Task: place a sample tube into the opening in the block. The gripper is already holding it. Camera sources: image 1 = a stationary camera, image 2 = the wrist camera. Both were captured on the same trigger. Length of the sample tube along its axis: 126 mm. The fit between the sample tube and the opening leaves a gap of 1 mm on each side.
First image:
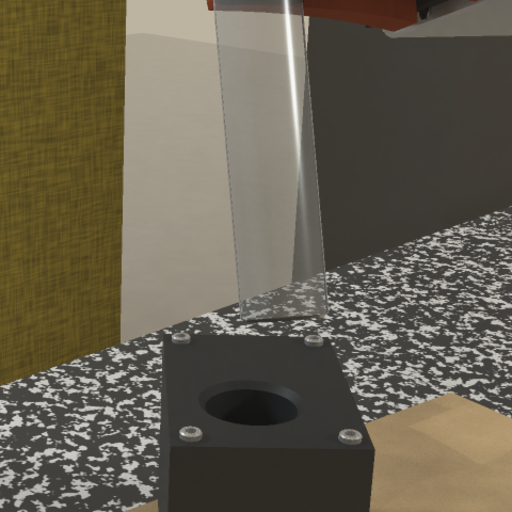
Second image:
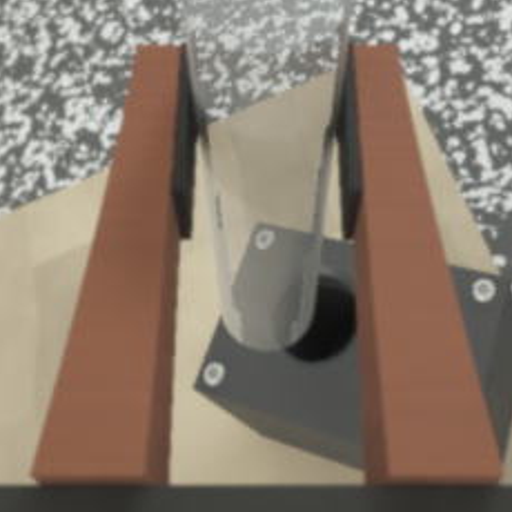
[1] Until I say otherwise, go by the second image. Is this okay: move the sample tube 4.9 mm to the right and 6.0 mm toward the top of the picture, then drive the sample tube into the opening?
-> No. Tilt the sample tube's upper end 19° to the left, pivoting on its leading end. Then make that move, and guide it straight in.

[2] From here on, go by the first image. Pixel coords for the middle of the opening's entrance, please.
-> (251, 402)

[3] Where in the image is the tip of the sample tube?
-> (284, 318)

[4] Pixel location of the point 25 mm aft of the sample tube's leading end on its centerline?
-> (276, 226)

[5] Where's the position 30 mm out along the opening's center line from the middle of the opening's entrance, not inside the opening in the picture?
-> (257, 300)

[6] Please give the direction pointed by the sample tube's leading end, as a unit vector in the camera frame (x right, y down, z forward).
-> [0.09, 1.00, 0.01]

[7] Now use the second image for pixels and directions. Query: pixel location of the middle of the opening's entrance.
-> (313, 314)

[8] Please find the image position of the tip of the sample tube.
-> (267, 306)

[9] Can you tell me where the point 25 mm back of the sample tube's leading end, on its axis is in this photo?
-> (267, 268)

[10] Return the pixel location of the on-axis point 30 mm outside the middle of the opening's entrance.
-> (279, 275)

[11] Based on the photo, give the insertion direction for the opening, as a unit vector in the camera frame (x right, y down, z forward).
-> [0.33, 0.54, 0.78]

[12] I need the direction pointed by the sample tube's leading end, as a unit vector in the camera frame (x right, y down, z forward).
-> [0.00, 0.56, 0.83]

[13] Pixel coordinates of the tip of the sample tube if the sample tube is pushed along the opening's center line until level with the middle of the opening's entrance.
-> (297, 337)

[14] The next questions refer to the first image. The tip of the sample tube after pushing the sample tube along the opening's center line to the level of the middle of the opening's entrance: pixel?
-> (279, 406)
